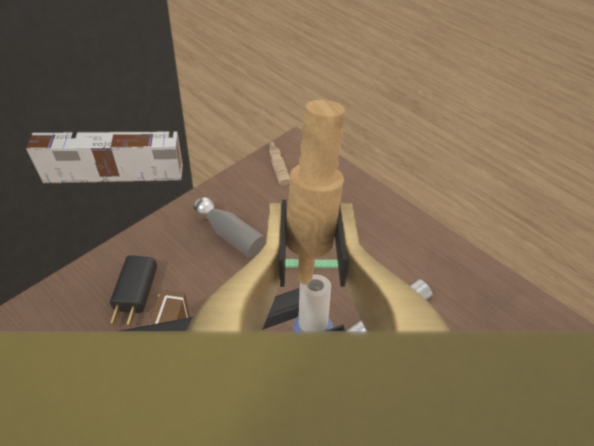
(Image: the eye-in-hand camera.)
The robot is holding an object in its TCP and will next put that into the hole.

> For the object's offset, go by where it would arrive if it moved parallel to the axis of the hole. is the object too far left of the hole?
yes
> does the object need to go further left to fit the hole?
no
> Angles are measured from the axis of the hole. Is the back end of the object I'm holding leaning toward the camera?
Yes.
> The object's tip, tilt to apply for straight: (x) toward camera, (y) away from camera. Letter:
x
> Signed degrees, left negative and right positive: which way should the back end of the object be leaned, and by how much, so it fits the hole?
-3°
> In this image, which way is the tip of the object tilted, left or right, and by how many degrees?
Left, 3 degrees
